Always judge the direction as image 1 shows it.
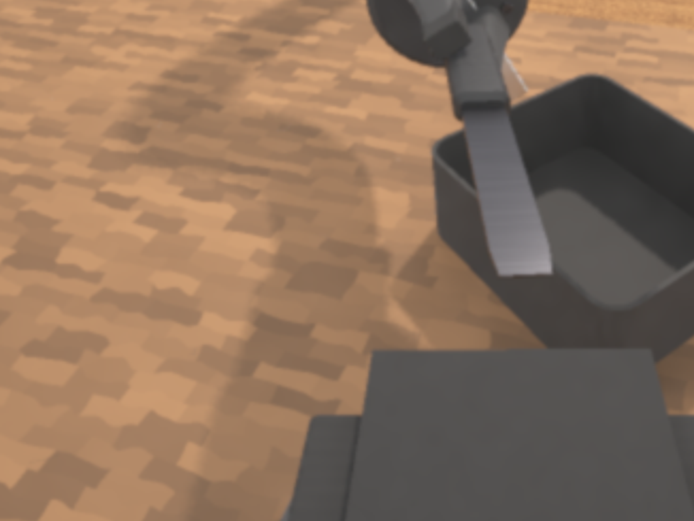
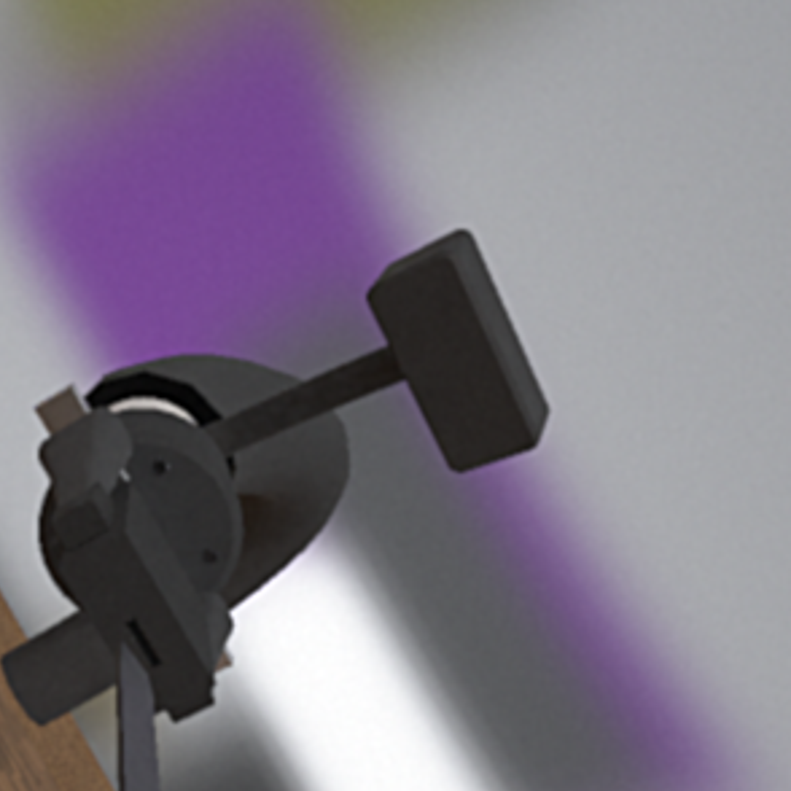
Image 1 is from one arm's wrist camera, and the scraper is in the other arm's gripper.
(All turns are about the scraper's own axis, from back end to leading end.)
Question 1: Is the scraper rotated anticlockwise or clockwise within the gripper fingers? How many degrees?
clockwise, 32°
